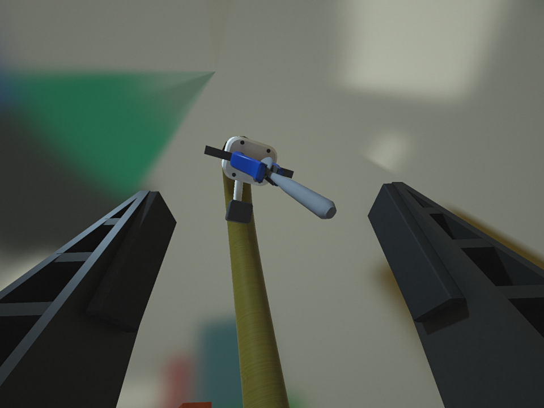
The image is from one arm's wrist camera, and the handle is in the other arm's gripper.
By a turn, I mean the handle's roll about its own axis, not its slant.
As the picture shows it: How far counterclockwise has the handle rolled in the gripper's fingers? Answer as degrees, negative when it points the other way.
-18
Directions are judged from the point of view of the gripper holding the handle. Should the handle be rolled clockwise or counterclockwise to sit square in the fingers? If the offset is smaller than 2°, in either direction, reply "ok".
clockwise
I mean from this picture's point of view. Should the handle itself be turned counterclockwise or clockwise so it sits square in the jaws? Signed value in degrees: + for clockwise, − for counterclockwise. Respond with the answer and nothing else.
-18
